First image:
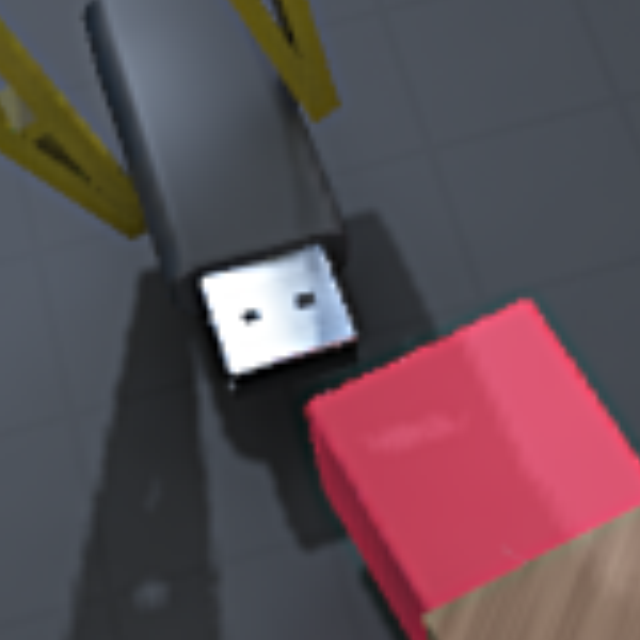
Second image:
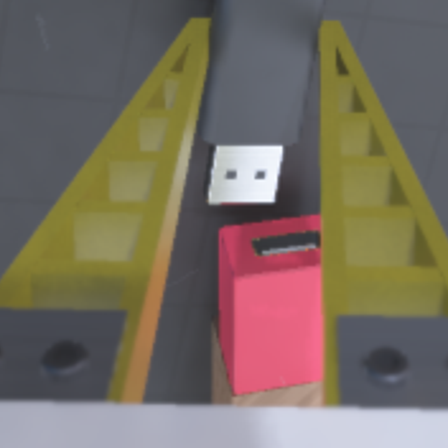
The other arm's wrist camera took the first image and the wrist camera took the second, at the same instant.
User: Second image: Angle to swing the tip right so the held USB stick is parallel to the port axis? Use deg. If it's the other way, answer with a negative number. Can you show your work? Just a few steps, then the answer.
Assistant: Tip at (238, 196)
30 mm back along its center line: (264, 39)
If it were straight, that would be at (237, 40)
The difference has a component of 26.8 px right
At about 6.0 px/mm, that's 26.8 / 6.0 = 4.5 mm
Its rear end leans asin(4.5 / 30) = 9° that way, so its tip points left
Final answer: 9
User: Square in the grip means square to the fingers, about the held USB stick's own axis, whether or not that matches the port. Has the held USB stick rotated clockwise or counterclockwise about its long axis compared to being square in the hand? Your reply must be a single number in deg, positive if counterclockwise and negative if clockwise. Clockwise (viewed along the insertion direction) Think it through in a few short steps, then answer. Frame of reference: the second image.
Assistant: Across its tip, its midline runs from (204, 197) to (270, 196)
Square in the fingers, that would run from (204, 191) to (271, 202)
So it's rolled about 17° counterclockwise
Final answer: 17
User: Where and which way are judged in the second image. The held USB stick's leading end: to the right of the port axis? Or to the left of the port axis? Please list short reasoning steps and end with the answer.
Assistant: Tip at (238, 196), port at (288, 243)
Gap along the axis ≈ 9.8 mm
Pushed straight in, it lands at (238, 244)
Its miss has a component of 50.0 px left
Scale that way ≈ 5.59 px/mm
Offset = 50.0 / 5.59 = 8.9 mm
Final answer: left
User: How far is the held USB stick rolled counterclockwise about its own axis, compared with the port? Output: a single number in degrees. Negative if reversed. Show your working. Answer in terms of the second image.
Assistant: Across its tip, its midline runs from (204, 197) to (270, 196)
Matched to the port, that would run from (204, 196) to (271, 197)
So it's rolled about 2° counterclockwise
Final answer: 2
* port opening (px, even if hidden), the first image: (425, 394)
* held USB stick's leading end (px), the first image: (296, 368)
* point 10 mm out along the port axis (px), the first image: (378, 318)
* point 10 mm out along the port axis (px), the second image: (288, 194)
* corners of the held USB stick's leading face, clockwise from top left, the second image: (202, 190), (267, 189), (274, 203), (207, 204)
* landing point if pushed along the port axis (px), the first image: (341, 445)
